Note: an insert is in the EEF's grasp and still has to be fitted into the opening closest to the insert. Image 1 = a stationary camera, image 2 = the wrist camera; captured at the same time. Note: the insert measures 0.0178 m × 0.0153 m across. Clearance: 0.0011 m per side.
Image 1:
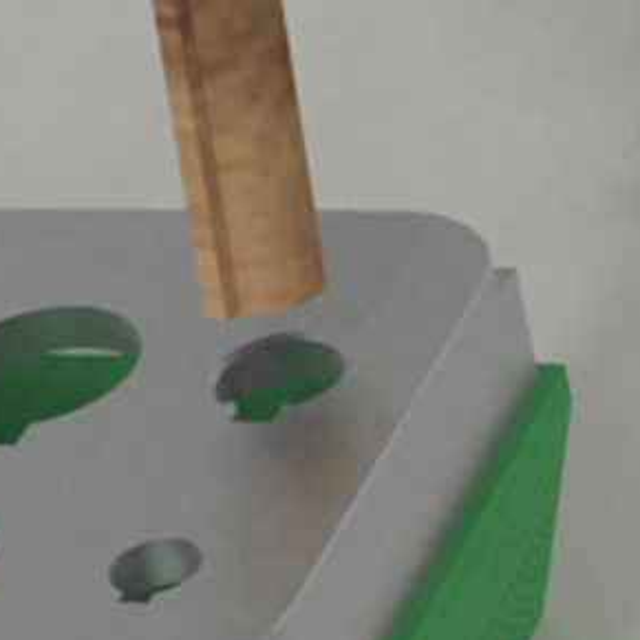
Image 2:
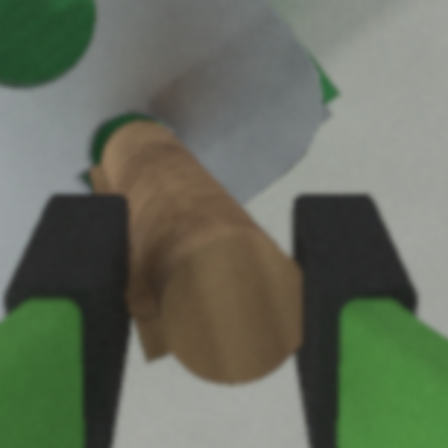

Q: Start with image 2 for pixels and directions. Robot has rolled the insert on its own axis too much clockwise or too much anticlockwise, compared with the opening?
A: clockwise

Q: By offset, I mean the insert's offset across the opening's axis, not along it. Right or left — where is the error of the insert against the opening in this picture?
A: Right

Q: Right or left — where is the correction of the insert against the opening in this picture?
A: Left

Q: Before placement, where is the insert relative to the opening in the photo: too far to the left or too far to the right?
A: It's too far to the right.

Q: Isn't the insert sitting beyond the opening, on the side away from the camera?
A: No

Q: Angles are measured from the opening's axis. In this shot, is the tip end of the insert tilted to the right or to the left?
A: It's tilted to the left.

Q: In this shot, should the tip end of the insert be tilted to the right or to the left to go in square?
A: It should be tilted to the right.

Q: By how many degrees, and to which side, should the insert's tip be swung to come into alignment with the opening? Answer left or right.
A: 7 degrees, right

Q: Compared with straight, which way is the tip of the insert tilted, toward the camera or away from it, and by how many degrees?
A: Away from the camera, 7°
